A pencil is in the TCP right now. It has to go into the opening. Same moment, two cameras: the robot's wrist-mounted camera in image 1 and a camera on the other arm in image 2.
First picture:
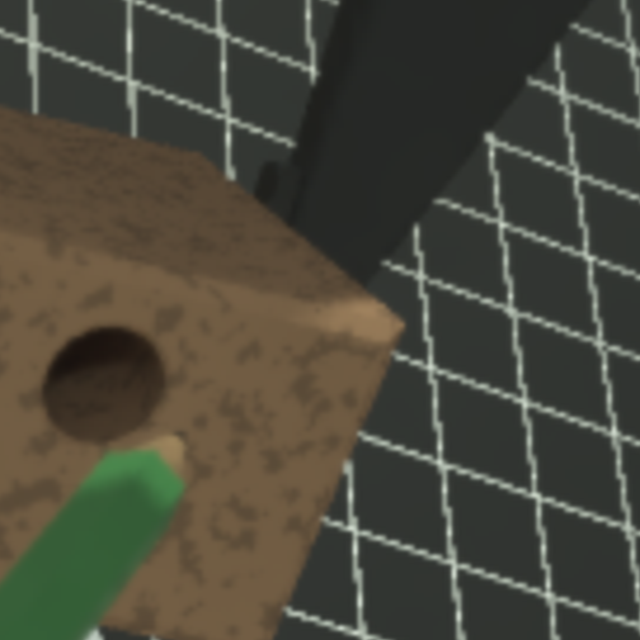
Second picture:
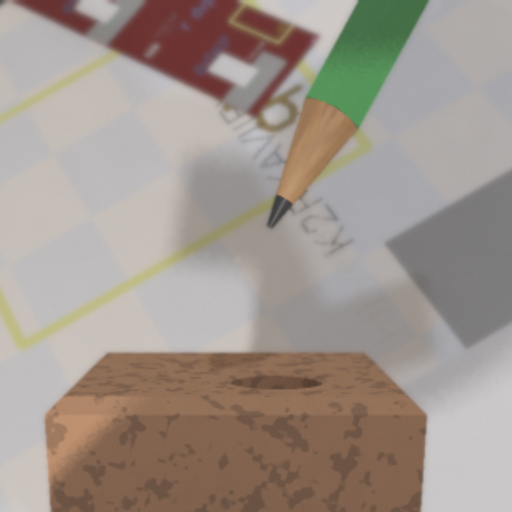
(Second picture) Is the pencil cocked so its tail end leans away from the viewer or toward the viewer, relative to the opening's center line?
away

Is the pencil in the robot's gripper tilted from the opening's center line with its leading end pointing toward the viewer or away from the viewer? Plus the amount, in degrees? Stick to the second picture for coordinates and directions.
toward, 11°

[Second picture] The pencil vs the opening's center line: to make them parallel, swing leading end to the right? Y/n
yes

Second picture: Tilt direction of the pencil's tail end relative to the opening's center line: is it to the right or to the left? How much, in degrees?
right, 29°

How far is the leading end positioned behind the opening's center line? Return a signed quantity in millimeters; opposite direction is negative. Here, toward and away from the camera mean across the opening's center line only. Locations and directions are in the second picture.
-2
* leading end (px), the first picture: (181, 434)
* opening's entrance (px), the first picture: (105, 387)
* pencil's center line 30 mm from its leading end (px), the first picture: (68, 578)
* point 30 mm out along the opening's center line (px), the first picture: (212, 523)
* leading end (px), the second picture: (269, 227)
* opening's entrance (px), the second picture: (276, 379)
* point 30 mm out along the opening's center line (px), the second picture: (280, 85)
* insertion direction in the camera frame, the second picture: [0.00, 0.96, 0.27]
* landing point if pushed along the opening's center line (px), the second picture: (267, 383)
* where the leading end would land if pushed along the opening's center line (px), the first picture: (125, 367)
